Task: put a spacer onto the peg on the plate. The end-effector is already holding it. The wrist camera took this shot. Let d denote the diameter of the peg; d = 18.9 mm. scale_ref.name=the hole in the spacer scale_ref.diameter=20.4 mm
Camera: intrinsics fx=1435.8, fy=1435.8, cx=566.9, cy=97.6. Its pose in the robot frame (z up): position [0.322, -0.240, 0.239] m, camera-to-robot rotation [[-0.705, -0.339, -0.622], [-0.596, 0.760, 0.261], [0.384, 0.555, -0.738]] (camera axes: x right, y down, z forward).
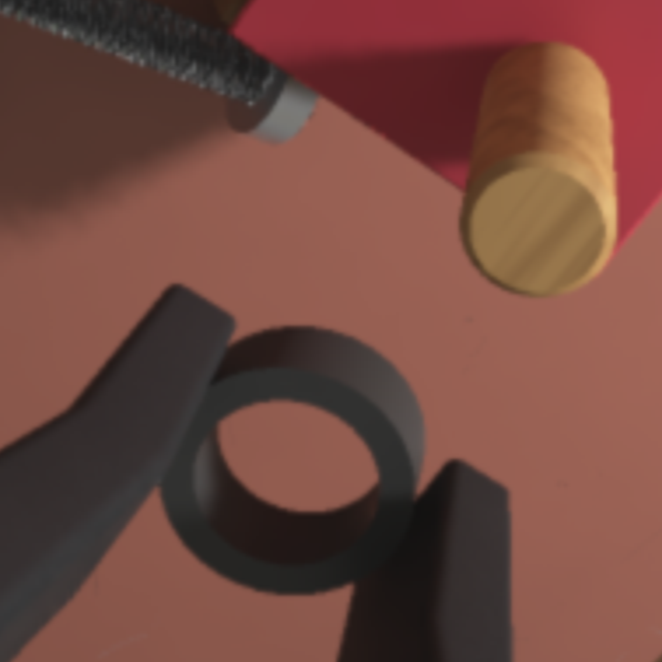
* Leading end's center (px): (305, 435)
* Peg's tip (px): (537, 230)
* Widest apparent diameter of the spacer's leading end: 243 px
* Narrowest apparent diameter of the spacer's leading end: 213 px
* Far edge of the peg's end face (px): (523, 290)
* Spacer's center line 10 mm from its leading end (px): (287, 481)
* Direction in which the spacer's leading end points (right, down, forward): [0.02, -0.28, 0.96]
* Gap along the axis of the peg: 10.5 mm
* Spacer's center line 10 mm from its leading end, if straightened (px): (289, 484)
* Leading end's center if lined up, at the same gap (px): (535, 269)
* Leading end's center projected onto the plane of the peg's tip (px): (320, 388)

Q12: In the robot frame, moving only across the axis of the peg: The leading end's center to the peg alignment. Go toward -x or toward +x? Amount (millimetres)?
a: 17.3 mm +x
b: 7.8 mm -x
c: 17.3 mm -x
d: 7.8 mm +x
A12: b

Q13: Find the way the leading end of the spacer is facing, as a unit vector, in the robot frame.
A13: [-0.51, 0.02, -0.86]

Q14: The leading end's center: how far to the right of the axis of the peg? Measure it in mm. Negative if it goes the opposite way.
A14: -21.7

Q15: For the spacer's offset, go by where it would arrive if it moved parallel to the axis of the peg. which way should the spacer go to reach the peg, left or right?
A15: right

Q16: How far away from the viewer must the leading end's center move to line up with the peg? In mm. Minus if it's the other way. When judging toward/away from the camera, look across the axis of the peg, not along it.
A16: -26.6

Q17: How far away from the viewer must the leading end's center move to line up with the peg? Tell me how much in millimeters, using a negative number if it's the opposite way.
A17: -26.6

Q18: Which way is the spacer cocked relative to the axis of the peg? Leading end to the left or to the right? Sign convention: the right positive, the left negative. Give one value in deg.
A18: +1

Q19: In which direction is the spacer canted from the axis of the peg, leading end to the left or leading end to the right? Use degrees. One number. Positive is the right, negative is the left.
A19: +1

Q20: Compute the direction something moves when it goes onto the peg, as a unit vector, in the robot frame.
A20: [-0.48, 0.00, -0.88]
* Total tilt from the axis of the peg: 2°
